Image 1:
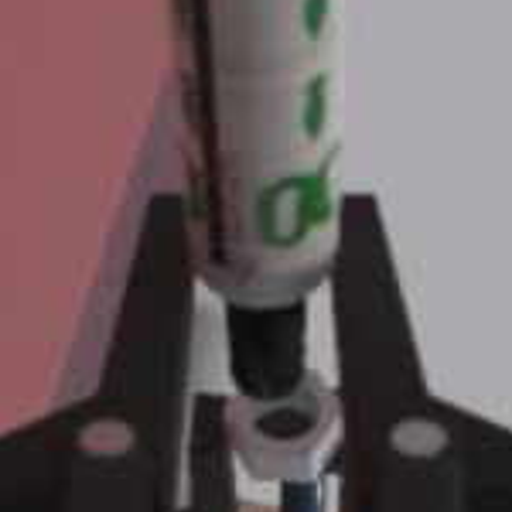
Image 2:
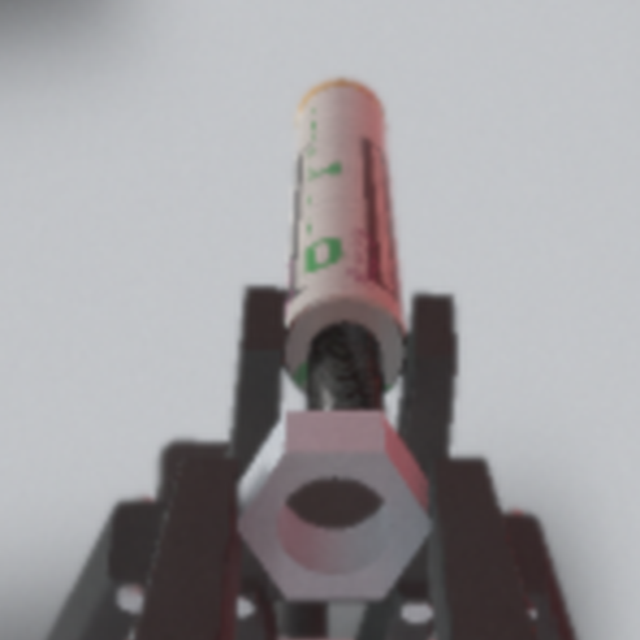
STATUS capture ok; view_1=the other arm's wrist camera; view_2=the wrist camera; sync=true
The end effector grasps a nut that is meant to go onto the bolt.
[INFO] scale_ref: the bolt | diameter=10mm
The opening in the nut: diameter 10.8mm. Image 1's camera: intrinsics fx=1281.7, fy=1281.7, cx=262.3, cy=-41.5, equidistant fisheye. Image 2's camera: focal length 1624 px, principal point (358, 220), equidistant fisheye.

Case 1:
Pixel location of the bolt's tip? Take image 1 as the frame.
(267, 371)
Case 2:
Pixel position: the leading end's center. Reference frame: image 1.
(284, 409)
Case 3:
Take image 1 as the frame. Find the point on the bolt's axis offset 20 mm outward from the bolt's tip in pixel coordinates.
(270, 445)
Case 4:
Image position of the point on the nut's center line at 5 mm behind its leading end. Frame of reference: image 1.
(284, 426)
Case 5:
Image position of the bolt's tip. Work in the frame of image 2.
(346, 445)
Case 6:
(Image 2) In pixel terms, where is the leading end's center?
(334, 482)
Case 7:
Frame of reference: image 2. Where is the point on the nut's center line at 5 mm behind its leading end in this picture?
(334, 508)
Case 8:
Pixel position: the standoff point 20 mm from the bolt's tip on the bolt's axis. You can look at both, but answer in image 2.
(347, 534)
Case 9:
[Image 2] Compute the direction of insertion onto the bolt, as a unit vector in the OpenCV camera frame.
[-0.01, -0.34, 0.94]
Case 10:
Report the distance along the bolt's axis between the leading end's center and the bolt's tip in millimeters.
28 mm
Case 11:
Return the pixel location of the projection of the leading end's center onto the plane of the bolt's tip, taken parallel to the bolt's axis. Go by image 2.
(334, 361)
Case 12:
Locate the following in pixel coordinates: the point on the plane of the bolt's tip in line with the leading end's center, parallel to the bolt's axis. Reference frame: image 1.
(282, 304)
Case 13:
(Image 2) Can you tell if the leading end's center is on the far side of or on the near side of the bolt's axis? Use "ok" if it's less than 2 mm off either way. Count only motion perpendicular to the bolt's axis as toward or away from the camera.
near side
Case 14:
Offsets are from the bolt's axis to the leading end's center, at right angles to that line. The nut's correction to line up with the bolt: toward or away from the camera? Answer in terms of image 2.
Away
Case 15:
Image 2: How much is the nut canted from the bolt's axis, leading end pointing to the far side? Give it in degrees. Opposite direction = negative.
0
